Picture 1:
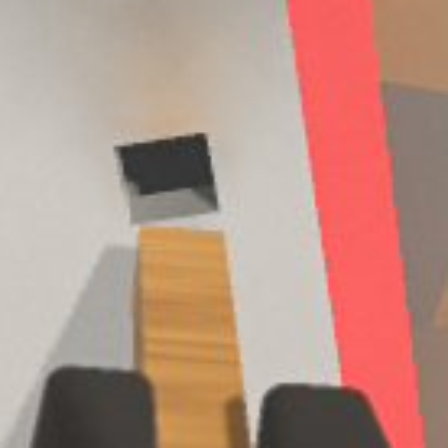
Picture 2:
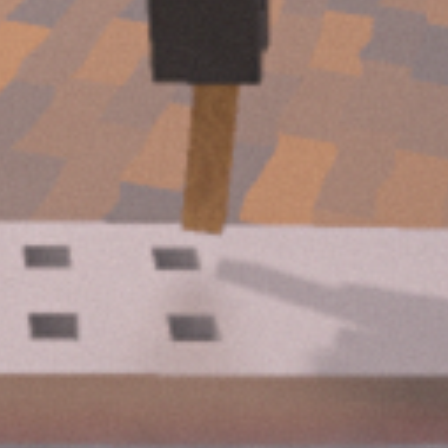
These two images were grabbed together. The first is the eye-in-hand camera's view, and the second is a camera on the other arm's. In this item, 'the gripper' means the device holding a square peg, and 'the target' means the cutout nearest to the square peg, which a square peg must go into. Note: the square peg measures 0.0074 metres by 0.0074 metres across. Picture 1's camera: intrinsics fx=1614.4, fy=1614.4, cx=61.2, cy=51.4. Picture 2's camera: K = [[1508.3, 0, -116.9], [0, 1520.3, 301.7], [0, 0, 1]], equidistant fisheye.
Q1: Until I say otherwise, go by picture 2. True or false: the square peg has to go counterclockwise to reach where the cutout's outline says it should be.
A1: True.

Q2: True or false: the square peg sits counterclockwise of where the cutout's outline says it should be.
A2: False.
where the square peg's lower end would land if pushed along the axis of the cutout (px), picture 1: [174, 220]
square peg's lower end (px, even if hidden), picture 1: [177, 260]
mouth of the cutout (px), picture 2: [176, 258]
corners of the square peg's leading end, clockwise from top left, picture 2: [188, 213], [223, 218], [219, 235], [183, 230]
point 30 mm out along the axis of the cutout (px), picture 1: [181, 381]
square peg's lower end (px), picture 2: [203, 224]
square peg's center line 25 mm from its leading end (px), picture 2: [216, 94]

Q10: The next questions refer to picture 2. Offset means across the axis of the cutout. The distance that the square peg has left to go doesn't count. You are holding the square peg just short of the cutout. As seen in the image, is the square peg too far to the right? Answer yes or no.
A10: Yes
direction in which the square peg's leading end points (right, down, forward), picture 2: [0.01, 0.86, 0.52]
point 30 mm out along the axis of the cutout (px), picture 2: [190, 104]
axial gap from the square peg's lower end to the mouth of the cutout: 6.9 mm
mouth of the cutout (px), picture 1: [167, 179]
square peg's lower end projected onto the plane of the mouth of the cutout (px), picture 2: [200, 258]
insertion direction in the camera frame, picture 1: [0.02, -0.43, 0.90]
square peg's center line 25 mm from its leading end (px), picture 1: [190, 443]
